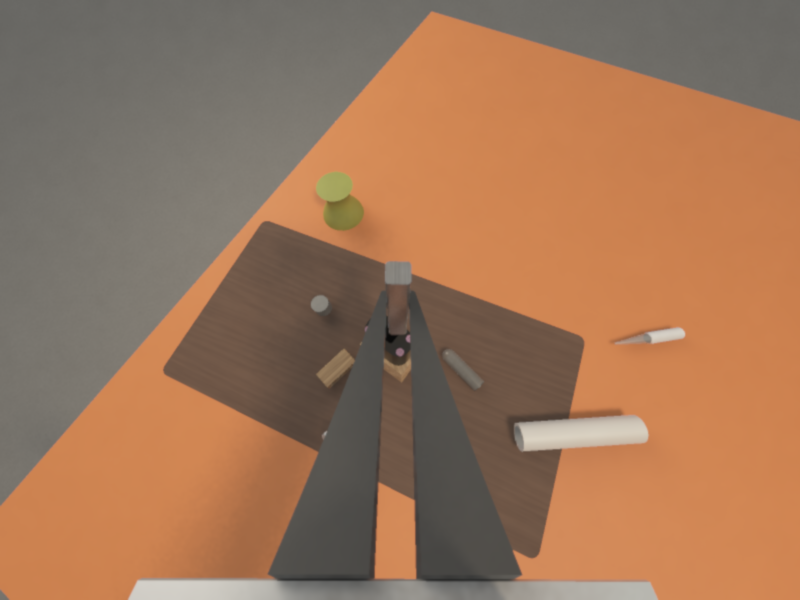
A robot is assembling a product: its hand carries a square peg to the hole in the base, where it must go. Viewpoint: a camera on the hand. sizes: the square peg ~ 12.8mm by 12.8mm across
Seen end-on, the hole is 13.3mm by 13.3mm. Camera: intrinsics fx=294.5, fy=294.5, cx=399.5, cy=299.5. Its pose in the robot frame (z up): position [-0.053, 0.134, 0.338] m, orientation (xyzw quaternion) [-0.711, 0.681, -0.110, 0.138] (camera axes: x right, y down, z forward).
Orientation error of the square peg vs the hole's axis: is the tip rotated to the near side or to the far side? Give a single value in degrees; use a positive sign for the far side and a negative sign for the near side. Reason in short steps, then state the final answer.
If it were straight, the square peg would be seen about 19° from end-on
It's seen about 19° from end-on
Its back end leans 19 - 19 = 0°
So: 0
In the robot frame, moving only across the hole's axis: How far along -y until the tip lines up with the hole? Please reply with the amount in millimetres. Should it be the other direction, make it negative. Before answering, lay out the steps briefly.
Move right ≈ -6.6 mm, along [0.09, -0.99, -0.04]
Move to the far side ≈ 3.9 mm, along [0.99, 0.09, -0.06]
y: -6.6 × -0.99 + 3.9 × 0.09 = 6.9 mm
So: -6.9
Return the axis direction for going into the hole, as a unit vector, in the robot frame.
[-0.06, 0.04, -1.00]
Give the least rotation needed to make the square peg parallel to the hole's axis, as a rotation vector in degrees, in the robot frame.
[0, 0, 0]
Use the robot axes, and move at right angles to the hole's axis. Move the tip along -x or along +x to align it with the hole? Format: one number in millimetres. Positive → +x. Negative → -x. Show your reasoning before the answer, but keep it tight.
Move right ≈ -6.6 mm, along [0.09, -0.99, -0.04]
Move to the far side ≈ 3.9 mm, along [0.99, 0.09, -0.06]
x: -6.6 × 0.09 + 3.9 × 0.99 = 3.3 mm
So: 3.3
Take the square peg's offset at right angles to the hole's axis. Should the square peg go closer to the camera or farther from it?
Farther
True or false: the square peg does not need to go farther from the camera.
False
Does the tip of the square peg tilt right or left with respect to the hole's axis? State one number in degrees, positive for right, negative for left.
0
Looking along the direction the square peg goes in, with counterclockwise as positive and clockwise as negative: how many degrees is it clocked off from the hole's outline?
36°
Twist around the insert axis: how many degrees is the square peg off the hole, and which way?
36°, counterclockwise
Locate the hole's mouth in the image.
(389, 333)
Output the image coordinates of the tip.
(397, 326)
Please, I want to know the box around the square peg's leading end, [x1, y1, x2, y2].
[389, 318, 406, 334]
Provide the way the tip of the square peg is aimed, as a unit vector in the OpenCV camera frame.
[-0.01, 0.40, 0.92]
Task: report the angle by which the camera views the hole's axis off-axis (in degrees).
17 deg
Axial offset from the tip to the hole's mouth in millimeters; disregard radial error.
Can't tell exactly at this size: roughly 27 to 53 mm. A closer look would settle it.
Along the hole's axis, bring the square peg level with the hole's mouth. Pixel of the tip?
(397, 338)
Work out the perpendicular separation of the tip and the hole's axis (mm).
7.7 mm
